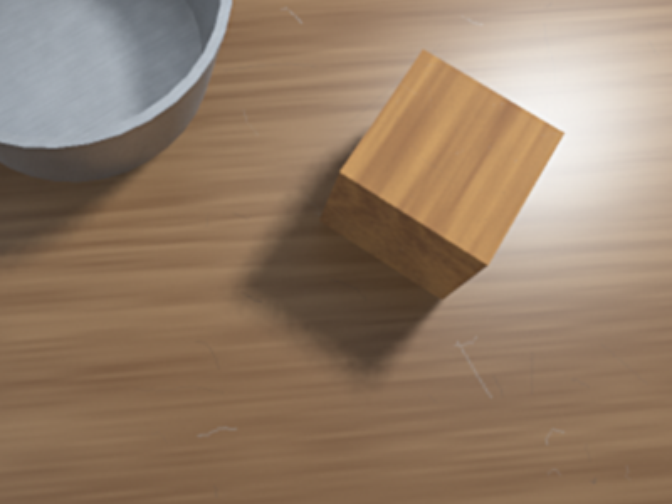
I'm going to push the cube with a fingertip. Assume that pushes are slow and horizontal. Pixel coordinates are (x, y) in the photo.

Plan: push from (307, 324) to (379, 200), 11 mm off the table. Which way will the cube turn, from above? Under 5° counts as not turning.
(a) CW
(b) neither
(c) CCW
a
